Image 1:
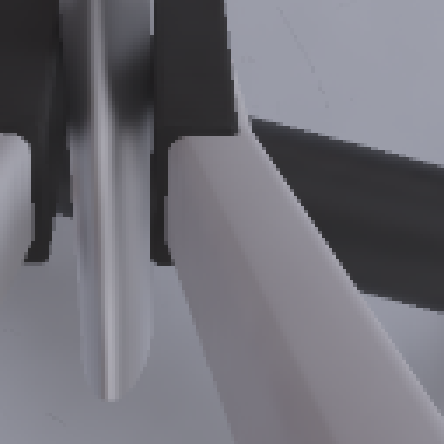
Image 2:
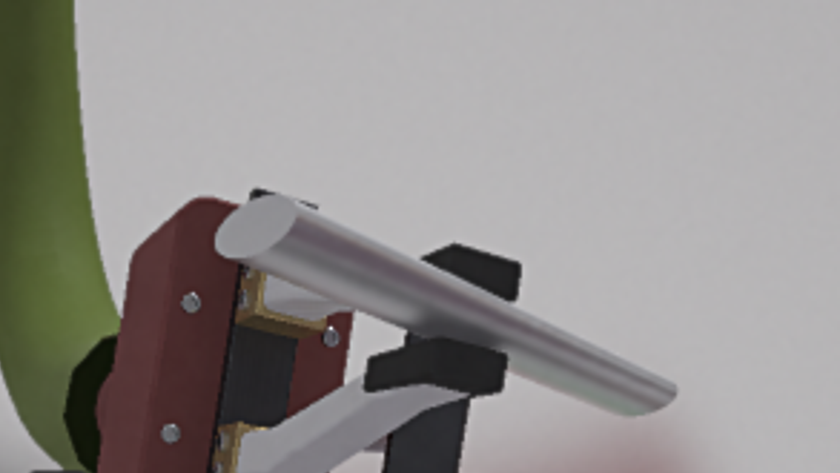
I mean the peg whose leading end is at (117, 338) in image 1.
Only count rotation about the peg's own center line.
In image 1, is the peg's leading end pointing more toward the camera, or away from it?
away
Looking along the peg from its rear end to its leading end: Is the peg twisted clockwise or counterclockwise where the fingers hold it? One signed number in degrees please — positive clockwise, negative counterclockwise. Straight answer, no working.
6
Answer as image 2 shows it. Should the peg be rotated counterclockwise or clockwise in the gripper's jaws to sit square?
clockwise
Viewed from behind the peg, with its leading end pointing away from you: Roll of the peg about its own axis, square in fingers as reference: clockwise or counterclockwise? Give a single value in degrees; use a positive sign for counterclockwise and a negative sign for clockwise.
-6
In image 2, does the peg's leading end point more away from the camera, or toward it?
toward
